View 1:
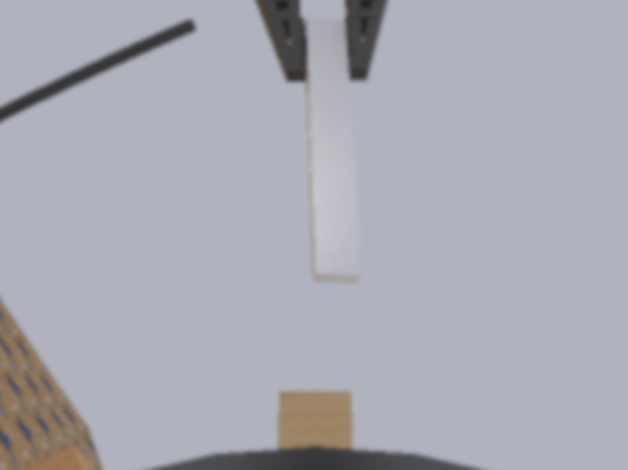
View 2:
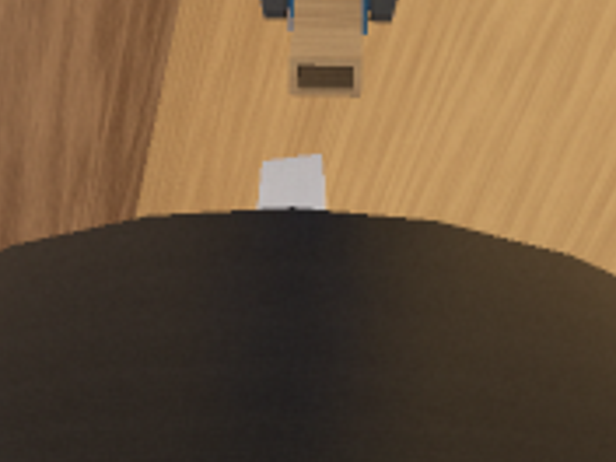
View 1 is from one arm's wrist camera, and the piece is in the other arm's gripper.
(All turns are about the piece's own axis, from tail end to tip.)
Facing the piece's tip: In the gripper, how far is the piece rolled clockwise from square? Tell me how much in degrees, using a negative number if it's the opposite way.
9.1
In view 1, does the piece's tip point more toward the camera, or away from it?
toward
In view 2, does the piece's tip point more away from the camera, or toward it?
away
